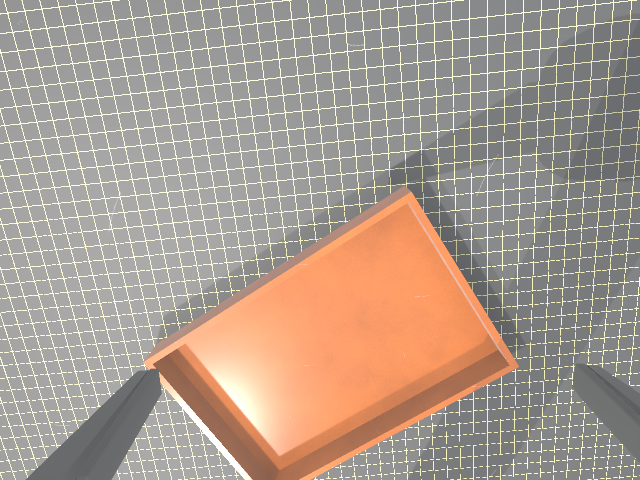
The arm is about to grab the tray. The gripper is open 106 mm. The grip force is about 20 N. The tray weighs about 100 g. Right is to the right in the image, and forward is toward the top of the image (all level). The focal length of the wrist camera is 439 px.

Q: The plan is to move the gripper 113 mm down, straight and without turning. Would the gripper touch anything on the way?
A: No

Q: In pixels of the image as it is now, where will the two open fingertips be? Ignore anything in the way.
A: [240, 251] and [449, 248]
